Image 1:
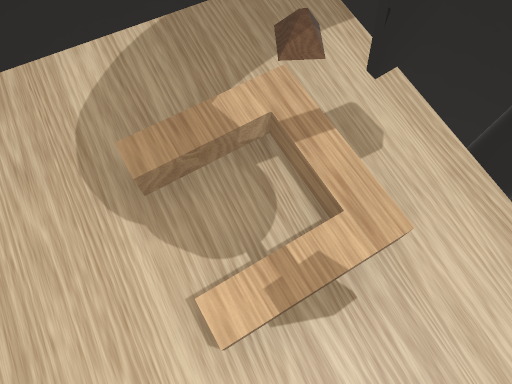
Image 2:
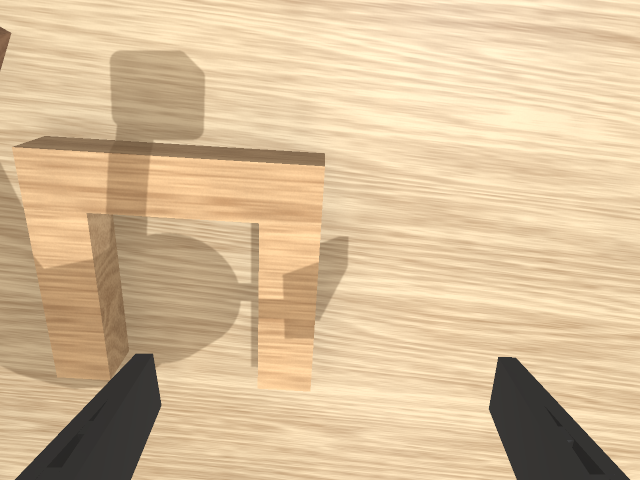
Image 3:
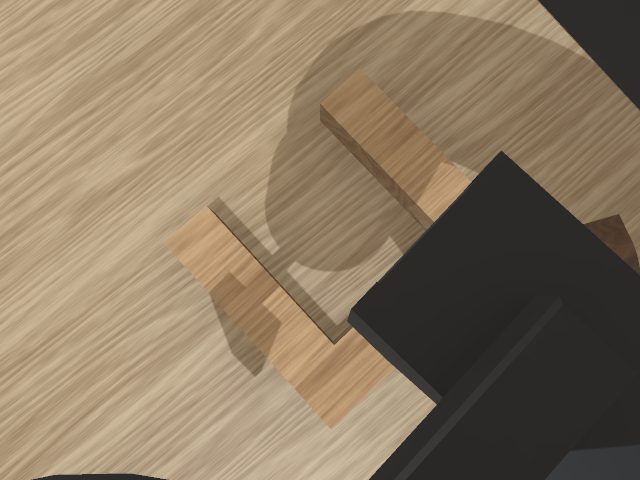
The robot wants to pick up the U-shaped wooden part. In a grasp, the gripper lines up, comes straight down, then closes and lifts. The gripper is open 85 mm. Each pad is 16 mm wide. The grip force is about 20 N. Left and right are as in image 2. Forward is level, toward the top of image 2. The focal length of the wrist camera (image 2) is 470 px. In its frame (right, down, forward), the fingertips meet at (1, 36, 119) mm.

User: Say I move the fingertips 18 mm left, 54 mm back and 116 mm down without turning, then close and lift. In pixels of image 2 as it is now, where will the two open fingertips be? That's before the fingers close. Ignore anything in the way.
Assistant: (211, 316) and (372, 317)

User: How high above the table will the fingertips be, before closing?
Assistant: 16 mm

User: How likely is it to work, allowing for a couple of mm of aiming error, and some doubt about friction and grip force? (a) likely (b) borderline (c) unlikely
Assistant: a

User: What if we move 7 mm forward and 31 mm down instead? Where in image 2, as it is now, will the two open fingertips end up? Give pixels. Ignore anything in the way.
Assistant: (187, 296) and (463, 298)

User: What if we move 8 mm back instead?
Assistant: (161, 404) and (488, 408)

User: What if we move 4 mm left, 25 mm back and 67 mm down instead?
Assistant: (211, 319) and (421, 321)
